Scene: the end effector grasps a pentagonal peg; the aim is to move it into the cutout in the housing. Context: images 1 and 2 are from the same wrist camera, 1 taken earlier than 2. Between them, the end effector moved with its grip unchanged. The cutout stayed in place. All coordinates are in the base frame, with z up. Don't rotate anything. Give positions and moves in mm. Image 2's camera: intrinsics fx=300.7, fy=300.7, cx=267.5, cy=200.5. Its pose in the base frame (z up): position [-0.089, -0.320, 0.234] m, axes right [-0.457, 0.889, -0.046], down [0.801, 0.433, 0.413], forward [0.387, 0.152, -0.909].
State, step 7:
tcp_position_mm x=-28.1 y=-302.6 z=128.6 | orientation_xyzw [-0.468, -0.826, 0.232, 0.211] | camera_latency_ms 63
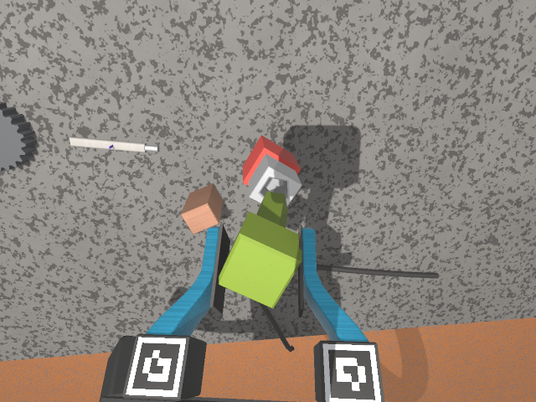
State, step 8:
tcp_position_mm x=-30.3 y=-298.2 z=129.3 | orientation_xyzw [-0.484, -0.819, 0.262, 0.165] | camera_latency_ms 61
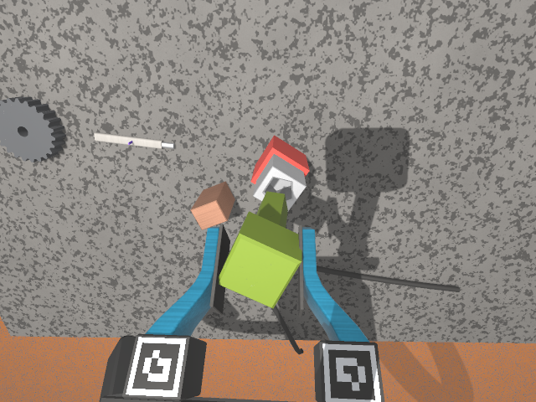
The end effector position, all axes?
x=-30.3 y=-298.2 z=129.3
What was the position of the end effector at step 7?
x=-28.1 y=-302.6 z=128.6
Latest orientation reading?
[-0.484, -0.819, 0.262, 0.165]
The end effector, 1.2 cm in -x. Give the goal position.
x=-42.3 y=-298.2 z=129.3
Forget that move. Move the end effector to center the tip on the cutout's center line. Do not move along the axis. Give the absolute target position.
x=-30.1 y=-295.4 z=129.3
